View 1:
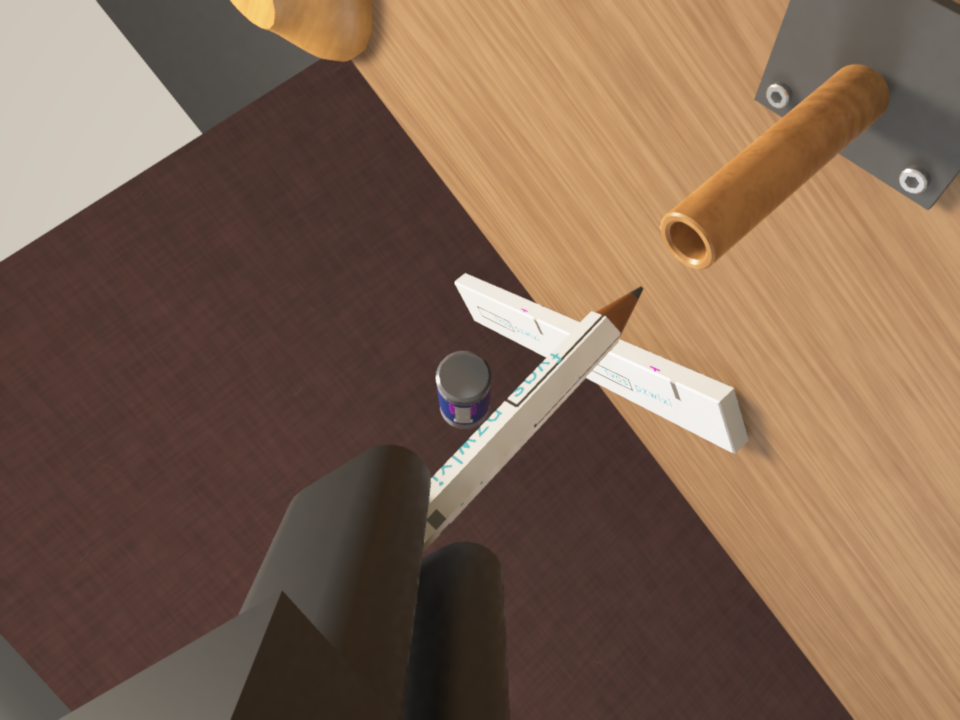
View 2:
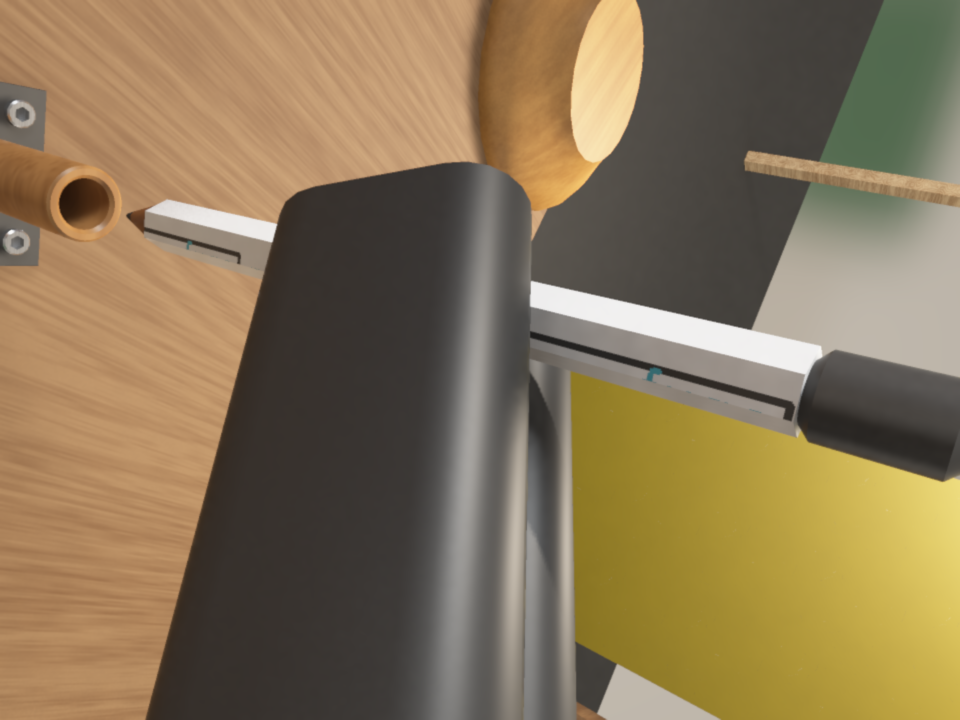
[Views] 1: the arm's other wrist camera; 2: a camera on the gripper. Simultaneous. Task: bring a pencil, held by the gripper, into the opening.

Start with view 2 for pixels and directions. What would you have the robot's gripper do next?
Swing the pencil's rear end 2° toward the bottom of the picture and 5° further from the camera, pivoting on its leading end. Move the pencil 1.0 mm further from the camera. Then slide it straight in.
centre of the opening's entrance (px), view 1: (685, 242)
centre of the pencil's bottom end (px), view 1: (641, 287)
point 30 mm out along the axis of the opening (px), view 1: (565, 346)
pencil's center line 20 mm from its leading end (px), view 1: (566, 367)
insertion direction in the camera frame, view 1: [0.74, -0.62, 0.26]
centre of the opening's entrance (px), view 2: (86, 204)
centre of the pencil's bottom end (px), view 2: (128, 215)
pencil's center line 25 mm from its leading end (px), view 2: (230, 242)
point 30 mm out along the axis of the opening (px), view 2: (211, 247)
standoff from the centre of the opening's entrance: 12.0 mm
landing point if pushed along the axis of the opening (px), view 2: (82, 200)
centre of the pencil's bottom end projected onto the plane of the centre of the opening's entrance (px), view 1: (688, 247)
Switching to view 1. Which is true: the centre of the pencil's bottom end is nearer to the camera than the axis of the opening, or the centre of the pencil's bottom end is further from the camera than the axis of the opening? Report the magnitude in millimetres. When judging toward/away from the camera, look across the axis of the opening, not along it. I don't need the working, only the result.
0.4 mm further
